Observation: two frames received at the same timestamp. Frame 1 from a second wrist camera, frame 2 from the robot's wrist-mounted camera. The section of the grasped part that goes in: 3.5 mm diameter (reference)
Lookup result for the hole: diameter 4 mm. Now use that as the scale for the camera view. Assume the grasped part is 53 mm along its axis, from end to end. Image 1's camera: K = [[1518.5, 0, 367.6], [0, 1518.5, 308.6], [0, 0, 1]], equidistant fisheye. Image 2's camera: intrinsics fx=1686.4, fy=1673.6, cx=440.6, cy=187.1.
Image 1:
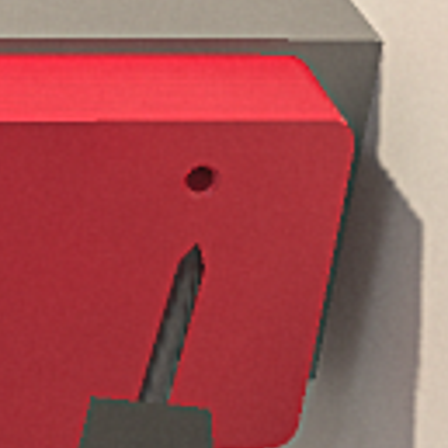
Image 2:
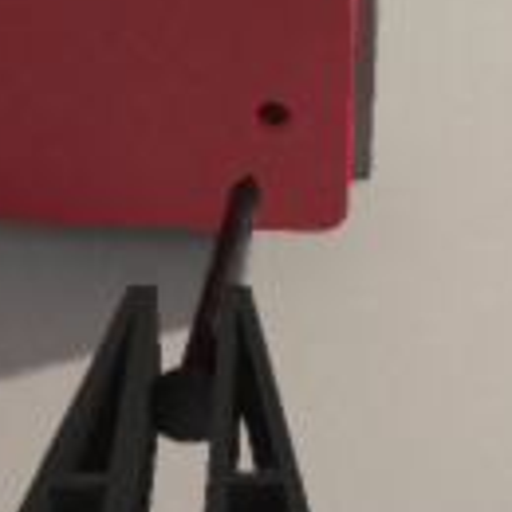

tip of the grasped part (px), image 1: (197, 245)
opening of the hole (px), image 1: (201, 182)
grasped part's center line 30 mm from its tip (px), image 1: (157, 384)
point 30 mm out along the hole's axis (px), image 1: (262, 307)
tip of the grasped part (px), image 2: (250, 175)
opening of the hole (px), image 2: (271, 117)
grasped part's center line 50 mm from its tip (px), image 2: (191, 393)
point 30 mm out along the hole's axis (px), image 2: (250, 303)
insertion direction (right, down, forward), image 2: [0.01, -0.73, 0.68]
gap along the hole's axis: 13.7 mm
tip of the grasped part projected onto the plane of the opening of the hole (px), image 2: (260, 95)
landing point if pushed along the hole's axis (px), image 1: (172, 191)

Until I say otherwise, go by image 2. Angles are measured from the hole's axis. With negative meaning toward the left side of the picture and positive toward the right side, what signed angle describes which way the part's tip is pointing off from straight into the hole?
+3°

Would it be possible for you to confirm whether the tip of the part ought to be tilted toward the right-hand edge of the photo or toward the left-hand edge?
It ought to be tilted toward the left-hand edge.

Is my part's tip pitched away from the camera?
Yes.

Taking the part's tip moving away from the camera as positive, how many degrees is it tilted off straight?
23°

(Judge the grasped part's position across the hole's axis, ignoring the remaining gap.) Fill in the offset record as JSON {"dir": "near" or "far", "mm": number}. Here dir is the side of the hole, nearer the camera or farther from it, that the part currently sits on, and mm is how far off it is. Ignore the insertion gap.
{"dir": "near", "mm": 3.7}

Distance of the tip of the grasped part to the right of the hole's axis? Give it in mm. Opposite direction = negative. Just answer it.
-1.7

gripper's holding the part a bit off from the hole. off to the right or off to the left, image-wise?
to the left
